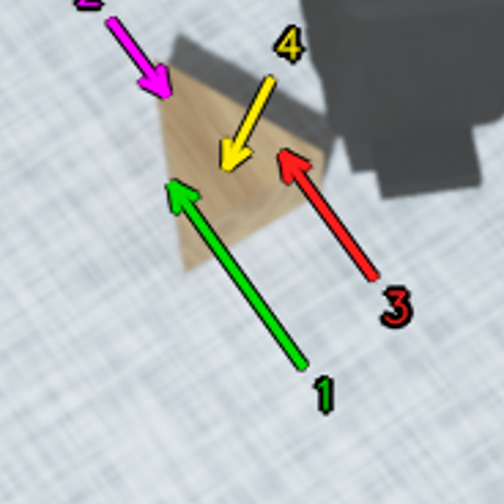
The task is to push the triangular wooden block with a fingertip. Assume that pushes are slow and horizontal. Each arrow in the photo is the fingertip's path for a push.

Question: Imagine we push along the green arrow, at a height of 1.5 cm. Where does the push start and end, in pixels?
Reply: From (302, 365) to (173, 185)

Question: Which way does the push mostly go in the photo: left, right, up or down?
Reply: up

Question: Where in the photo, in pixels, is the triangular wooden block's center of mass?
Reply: (219, 168)

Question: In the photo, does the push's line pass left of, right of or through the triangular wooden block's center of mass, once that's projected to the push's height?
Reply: Left of it

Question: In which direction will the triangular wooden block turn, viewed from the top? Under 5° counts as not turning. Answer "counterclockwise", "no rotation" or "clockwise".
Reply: clockwise
